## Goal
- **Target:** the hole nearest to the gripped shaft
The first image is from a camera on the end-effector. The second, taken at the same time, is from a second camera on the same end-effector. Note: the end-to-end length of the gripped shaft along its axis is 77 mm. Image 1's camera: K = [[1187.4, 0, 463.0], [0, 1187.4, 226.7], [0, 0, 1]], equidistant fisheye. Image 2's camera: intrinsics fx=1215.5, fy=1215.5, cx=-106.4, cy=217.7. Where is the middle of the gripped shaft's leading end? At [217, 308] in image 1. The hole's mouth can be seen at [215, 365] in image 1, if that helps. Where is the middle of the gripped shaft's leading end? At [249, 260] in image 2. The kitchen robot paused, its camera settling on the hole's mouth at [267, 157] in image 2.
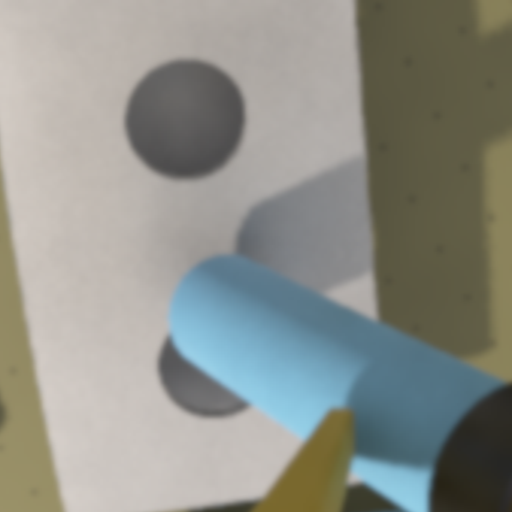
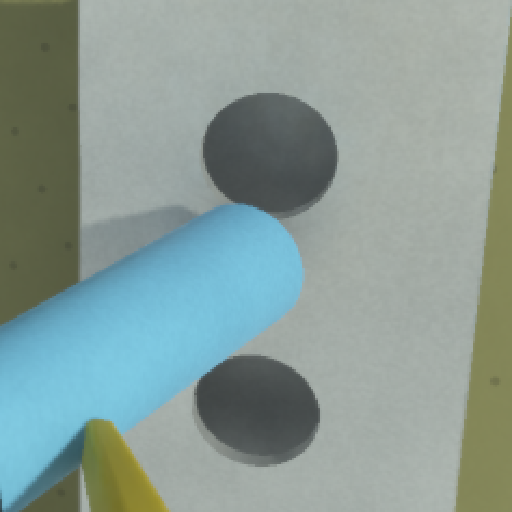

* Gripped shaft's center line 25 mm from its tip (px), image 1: [302, 358]
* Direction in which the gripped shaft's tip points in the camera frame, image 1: [-0.60, -0.20, 0.78]
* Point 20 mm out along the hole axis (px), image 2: [252, 202]
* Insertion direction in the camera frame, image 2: [0.36, -0.31, 0.88]
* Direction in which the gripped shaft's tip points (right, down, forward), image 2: [0.67, -0.28, 0.68]
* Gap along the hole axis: 7.8 mm
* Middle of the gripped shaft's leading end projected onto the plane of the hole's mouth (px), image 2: [254, 241]
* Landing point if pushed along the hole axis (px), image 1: [213, 290]
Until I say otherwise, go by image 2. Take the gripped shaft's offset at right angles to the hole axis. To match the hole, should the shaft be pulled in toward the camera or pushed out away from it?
Pulled in
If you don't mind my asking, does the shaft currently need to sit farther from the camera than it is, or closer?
closer
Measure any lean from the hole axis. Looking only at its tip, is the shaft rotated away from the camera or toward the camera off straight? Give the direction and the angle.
Toward the camera, 6°
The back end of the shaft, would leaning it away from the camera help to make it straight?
No
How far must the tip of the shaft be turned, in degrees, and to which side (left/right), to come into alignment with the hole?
21 degrees, left
